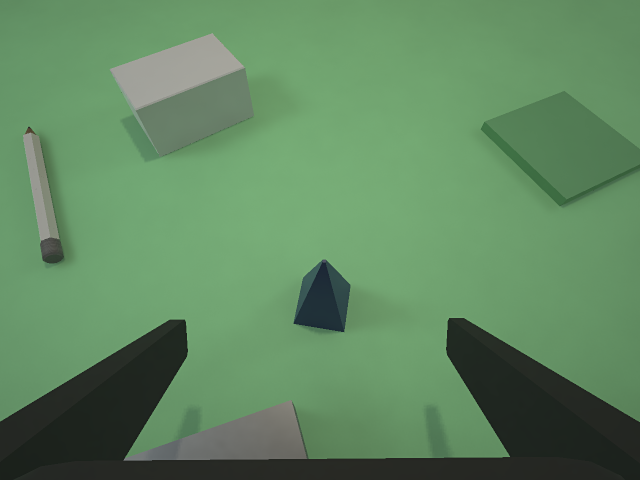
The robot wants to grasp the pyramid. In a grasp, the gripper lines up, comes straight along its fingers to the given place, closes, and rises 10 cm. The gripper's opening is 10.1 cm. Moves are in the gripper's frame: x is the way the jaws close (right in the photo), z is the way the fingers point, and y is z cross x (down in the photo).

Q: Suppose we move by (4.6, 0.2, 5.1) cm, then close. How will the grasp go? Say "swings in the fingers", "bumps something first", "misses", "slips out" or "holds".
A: bumps something first

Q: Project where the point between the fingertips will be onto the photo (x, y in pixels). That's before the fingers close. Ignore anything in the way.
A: (404, 297)
